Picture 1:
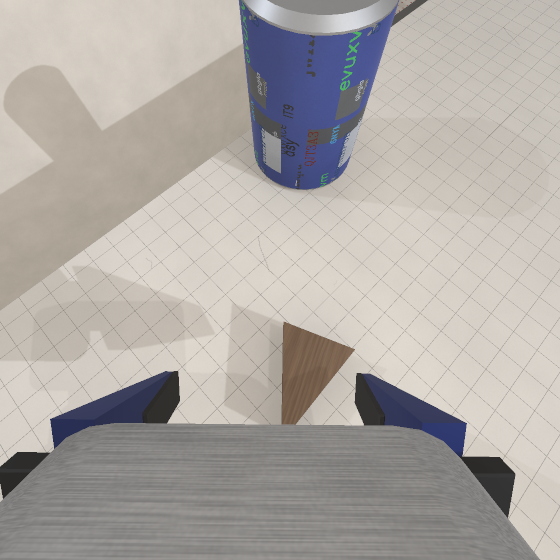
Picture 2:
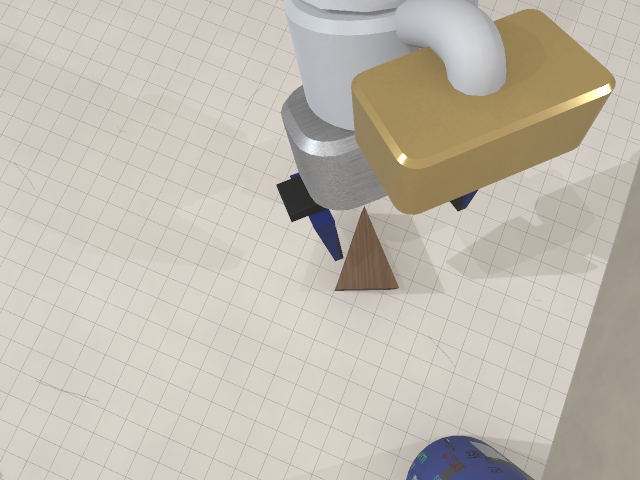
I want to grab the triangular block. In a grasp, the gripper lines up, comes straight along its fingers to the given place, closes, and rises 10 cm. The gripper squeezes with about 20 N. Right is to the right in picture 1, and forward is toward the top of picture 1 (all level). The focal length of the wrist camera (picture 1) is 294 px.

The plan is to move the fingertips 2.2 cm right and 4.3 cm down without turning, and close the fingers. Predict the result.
It's held firmly, and lifts cleanly.
